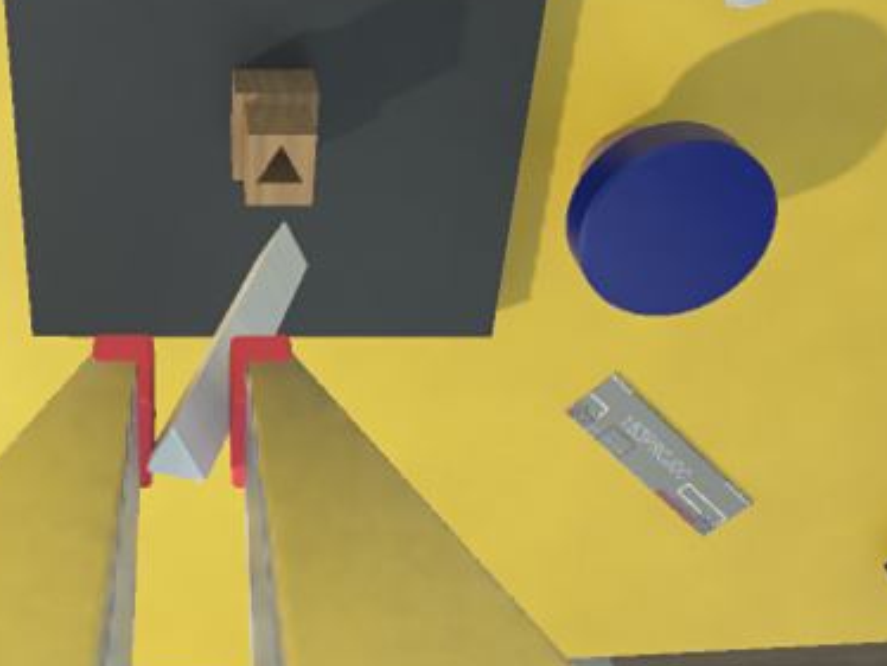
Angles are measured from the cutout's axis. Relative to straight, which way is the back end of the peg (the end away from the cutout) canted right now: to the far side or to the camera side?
Camera side
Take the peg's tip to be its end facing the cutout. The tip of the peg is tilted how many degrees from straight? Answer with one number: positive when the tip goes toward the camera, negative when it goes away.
-3.7°
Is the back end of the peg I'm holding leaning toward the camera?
Yes.
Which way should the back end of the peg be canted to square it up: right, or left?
It should be canted right.
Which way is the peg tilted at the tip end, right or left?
Right
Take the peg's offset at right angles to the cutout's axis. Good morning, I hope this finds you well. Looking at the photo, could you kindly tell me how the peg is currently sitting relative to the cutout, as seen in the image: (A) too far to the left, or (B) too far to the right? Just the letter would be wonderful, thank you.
A
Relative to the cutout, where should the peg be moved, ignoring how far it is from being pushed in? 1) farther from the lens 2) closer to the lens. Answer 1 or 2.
1
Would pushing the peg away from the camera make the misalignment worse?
No
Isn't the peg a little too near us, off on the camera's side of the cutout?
Yes
